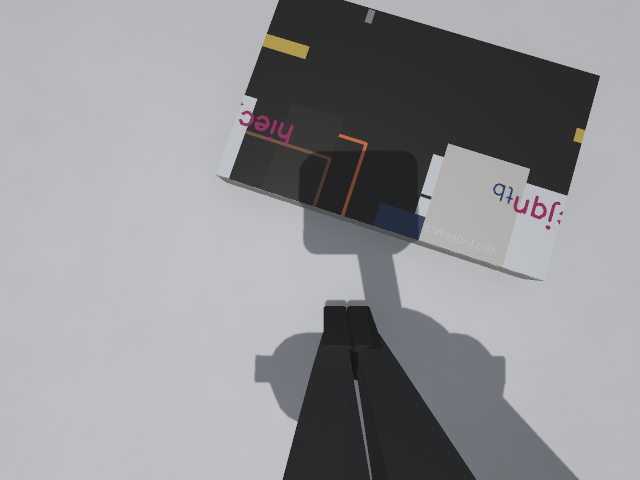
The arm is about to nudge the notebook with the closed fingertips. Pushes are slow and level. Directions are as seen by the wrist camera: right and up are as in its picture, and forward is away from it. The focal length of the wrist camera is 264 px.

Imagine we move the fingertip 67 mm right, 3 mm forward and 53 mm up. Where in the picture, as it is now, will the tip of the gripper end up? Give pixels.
(492, 200)

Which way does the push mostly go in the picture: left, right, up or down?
right

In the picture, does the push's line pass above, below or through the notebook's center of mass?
Below it

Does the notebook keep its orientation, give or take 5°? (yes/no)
no
